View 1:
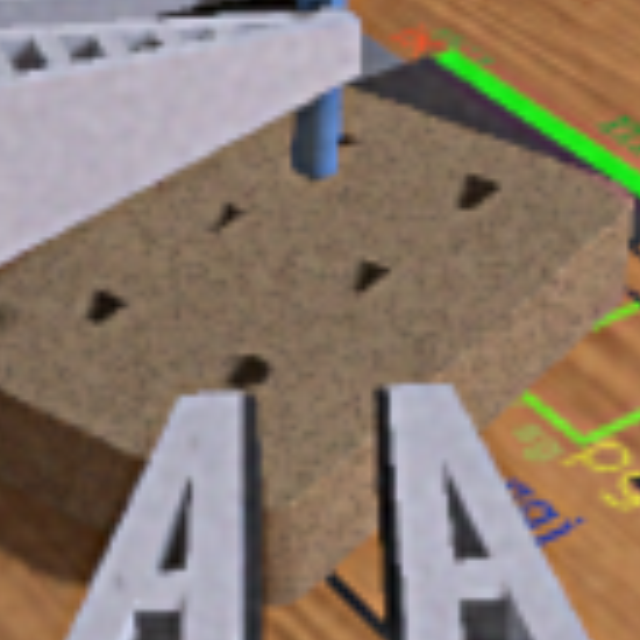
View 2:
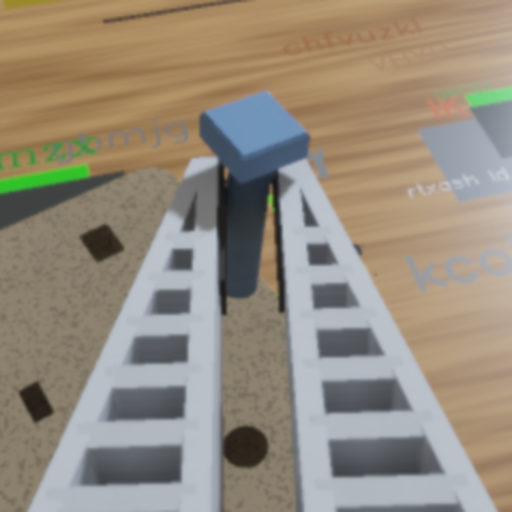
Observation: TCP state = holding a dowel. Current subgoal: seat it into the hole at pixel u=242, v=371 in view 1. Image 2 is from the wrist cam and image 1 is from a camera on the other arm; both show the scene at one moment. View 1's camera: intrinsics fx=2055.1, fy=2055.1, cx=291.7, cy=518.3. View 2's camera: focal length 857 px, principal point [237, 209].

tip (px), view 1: [314, 169]
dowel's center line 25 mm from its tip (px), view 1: [320, 20]
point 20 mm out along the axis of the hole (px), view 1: [237, 262]
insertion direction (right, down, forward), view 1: [0.02, 0.75, 0.66]
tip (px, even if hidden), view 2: [237, 286]
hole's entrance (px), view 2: [245, 446]
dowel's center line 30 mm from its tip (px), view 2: [251, 158]
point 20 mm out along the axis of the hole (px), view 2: [241, 389]
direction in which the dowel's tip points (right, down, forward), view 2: [-0.07, 0.70, 0.72]
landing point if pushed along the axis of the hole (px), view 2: [245, 390]
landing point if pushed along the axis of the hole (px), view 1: [317, 352]

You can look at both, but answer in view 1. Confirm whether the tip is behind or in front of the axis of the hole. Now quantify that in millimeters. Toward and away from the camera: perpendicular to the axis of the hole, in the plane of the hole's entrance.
behind, 4.1 mm

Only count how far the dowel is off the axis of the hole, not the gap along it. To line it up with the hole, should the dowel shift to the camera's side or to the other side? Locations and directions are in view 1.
the camera's side

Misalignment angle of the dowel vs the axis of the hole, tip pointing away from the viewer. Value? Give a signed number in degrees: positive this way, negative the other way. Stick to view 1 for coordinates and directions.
6

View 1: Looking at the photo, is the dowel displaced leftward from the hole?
No
